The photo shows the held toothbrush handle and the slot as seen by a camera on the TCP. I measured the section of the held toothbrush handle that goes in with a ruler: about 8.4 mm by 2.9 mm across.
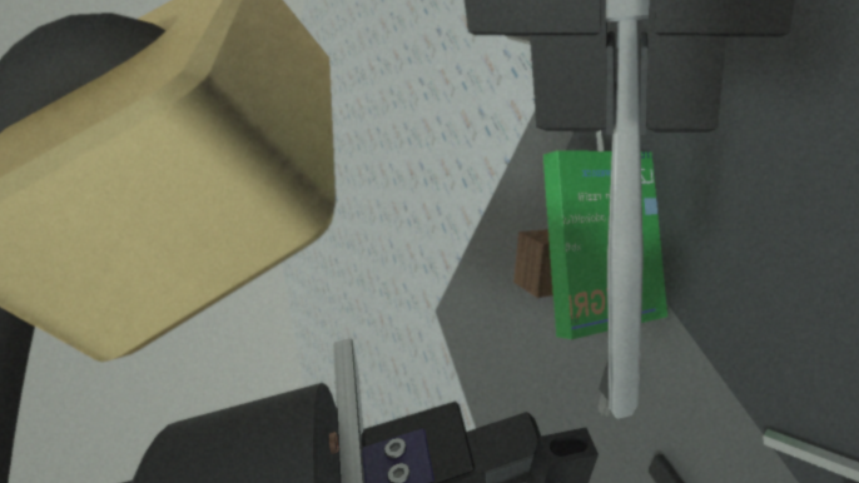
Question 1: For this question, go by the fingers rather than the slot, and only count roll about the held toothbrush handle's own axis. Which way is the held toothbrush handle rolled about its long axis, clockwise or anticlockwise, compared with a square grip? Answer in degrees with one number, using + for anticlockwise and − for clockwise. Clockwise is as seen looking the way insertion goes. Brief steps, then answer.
Across its leading end, its midline runs from (615, 416) to (632, 412)
Square in the fingers, that would run from (614, 414) to (633, 414)
So it's rolled about 17° anticlockwise
=> 17

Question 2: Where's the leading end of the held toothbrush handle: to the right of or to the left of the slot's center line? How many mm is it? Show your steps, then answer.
Leading end at (623, 414), slot at (568, 445)
Gap along the axis ≈ 11.3 mm
Pushed straight in, it lands at (613, 442)
Its miss has a component of 41.7 px to the right
Scale that way ≈ 3.61 px/mm
Offset = 41.7 / 3.61 = 11.6 mm
=> right, 11.6 mm

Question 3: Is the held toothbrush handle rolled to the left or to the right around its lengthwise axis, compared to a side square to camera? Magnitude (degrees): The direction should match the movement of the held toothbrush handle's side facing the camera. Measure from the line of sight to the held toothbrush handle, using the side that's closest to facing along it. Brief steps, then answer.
Across its leading end, its midline runs from (615, 416) to (632, 412)
Square to the camera, that would run from (614, 414) to (633, 414)
So it's rolled about 17° to the right
=> right, 17°

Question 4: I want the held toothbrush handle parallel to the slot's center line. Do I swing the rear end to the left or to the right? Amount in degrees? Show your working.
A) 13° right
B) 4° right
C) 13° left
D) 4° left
Leading end at (623, 414)
50 mm back along its center line: (625, 273)
If it were straight, that would be at (677, 267)
The difference has a component of 47.2 px to the left
At about 4.21 px/mm, that's 47.2 / 4.21 = 11.2 mm
Its rear end leans asin(11.2 / 50) = 13° that way, so its leading end points to the right
=> A

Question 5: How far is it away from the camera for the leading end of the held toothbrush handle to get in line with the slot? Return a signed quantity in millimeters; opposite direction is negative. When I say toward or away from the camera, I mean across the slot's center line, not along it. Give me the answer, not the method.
-6.5

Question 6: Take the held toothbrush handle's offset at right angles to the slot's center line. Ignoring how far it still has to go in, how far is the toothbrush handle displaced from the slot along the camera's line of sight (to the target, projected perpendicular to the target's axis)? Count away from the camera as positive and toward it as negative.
+6.5 mm

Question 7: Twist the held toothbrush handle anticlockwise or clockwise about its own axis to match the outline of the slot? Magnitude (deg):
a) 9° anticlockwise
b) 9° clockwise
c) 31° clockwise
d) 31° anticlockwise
a

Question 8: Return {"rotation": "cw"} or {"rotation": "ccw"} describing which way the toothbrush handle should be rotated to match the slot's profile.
{"rotation": "ccw"}

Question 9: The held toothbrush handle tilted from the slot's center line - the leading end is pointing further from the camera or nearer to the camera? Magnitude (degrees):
further, 9°

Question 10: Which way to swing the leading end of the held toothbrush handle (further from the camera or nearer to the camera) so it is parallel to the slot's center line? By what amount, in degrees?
nearer, 9°

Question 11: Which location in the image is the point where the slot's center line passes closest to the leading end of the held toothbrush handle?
(578, 416)
